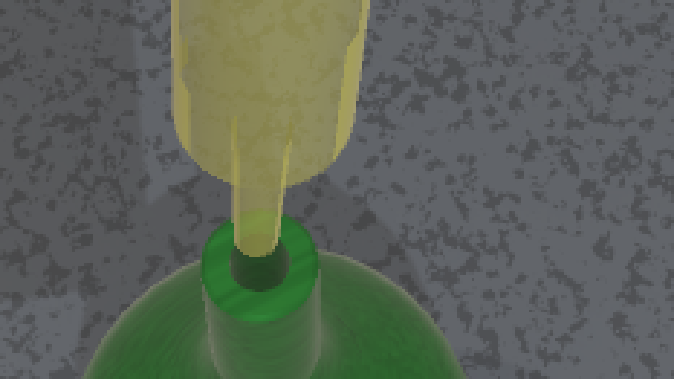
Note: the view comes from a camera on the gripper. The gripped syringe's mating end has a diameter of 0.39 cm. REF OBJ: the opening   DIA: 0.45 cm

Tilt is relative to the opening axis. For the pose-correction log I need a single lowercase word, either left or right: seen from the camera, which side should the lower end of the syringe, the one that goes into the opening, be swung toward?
right
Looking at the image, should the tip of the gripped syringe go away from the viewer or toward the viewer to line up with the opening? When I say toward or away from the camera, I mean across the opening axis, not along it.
away
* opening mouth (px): [259, 262]
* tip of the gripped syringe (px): [256, 236]
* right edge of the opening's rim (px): [290, 259]
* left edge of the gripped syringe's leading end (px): [233, 237]
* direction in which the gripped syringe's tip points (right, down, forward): [-0.06, 0.64, 0.77]
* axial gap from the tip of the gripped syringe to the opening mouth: 7.9 mm
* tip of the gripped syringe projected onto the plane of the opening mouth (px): [259, 280]
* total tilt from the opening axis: 3 degrees
